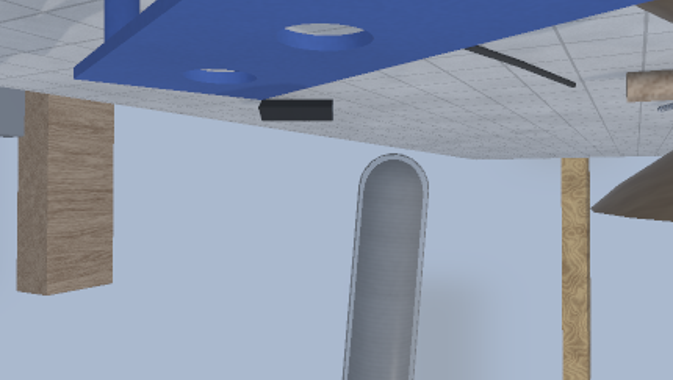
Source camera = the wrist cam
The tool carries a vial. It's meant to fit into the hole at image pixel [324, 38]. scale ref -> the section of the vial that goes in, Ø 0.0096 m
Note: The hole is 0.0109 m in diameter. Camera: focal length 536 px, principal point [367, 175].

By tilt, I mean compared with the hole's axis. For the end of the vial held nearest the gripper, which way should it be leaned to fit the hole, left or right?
right

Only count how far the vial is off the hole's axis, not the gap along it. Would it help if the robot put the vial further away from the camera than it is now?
No

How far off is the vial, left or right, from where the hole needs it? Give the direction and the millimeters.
9 mm right

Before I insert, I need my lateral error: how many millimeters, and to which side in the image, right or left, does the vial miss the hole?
9 mm, right

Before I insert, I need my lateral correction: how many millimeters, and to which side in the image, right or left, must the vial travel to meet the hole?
9 mm, left
